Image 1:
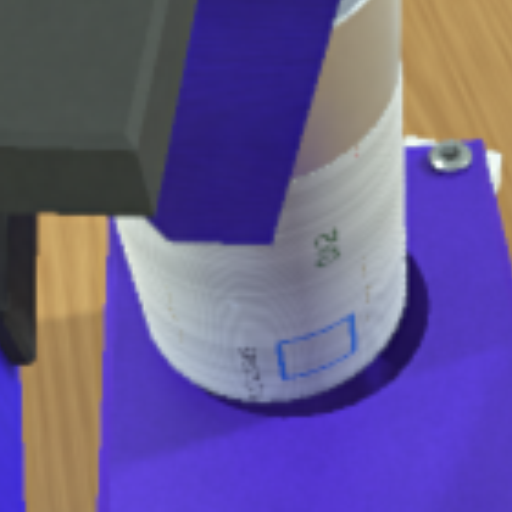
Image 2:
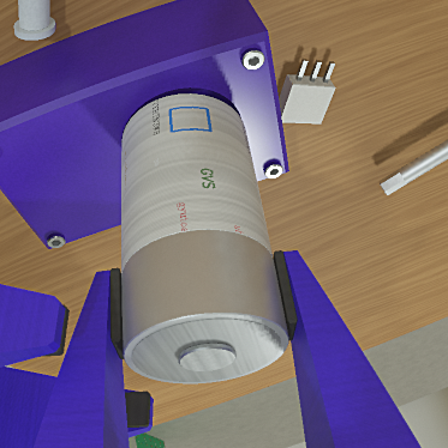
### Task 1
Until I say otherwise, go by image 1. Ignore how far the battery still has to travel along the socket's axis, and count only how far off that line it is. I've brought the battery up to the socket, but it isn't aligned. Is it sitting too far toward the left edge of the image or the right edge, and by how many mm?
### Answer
The left edge, 2 mm

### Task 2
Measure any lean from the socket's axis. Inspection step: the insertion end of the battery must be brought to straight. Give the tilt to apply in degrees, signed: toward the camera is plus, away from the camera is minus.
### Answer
7°
